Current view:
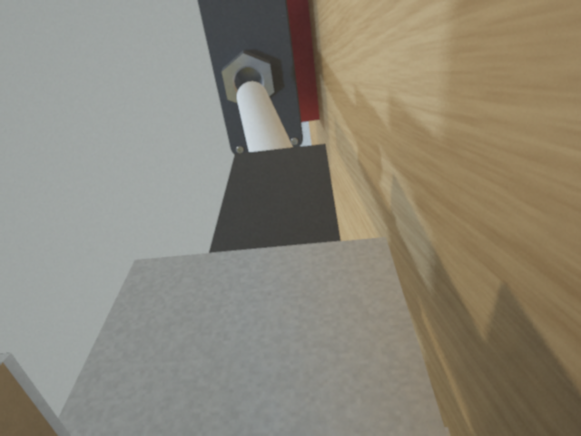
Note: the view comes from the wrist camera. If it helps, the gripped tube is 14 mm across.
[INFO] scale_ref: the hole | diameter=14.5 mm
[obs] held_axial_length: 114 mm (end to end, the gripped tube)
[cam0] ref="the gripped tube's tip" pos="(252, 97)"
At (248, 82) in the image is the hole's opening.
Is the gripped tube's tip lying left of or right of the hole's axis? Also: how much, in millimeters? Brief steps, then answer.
Tip at (252, 97), hole at (248, 82)
Gap along the axis ≈ 27.7 mm
Pushed straight in, it lands at (252, 81)
Its miss has a component of 4.4 px right
Scale that way ≈ 1.95 px/mm
Offset = 4.4 / 1.95 = 2.3 mm
Answer: right, 2.3 mm
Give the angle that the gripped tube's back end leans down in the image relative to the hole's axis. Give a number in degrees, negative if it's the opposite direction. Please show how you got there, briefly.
Tip at (252, 97)
50 mm back along its center line: (264, 133)
If it were straight, that would be at (251, 137)
The difference has a component of 3.9 px up in the image
At about 2.63 px/mm, that's 3.9 / 2.63 = 1.5 mm
Its back end leans asin(1.5 / 50) = 2° that way, so its tip points down in the image
Answer: -2
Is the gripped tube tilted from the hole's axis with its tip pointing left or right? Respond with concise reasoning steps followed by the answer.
Tip at (252, 97)
50 mm back along its center line: (264, 133)
If it were straight, that would be at (251, 137)
The difference has a component of 13.9 px right
At about 2.77 px/mm, that's 13.9 / 2.77 = 5.0 mm
Its back end leans asin(5.0 / 50) = 6° that way, so its tip points left
Answer: left
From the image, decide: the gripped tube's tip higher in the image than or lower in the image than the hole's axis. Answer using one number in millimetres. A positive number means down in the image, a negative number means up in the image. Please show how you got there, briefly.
Tip at (252, 97), hole at (248, 82)
Gap along the axis ≈ 27.7 mm
Pushed straight in, it lands at (252, 81)
Its miss has a component of 1.0 px up in the image
Scale that way ≈ 1.97 px/mm
Offset = 1.0 / 1.97 = 0.5 mm
Answer: -0.5
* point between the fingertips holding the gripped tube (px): (287, 199)
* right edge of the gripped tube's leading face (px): (267, 96)
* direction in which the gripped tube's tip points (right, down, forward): [-0.15, -0.50, 0.85]
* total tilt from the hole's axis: 6°
